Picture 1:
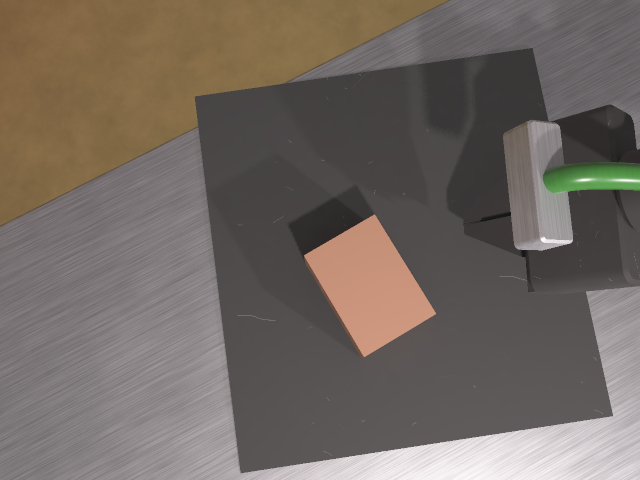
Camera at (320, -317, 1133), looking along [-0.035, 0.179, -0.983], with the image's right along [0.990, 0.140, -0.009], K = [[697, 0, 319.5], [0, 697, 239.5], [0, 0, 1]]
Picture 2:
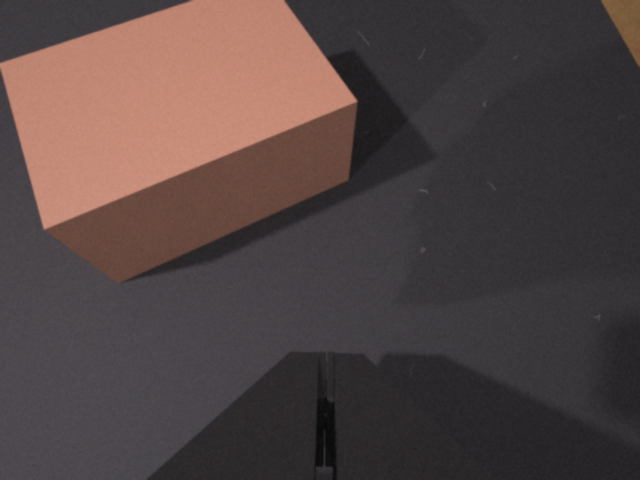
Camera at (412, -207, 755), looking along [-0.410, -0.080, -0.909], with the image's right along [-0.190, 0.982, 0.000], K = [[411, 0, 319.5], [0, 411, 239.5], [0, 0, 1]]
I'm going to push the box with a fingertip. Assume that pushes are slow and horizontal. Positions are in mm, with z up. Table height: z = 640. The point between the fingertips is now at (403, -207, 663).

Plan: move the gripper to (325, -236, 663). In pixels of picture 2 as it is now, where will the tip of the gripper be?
(277, 90)

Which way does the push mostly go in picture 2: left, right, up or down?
up

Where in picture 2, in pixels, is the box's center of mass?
(193, 128)

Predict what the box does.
It slides, and turns counterclockwise by about 35° (seen from above).

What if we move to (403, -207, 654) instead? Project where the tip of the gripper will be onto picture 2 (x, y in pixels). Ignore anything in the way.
(325, 386)

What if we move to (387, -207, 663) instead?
(338, 307)

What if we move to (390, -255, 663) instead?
(137, 282)
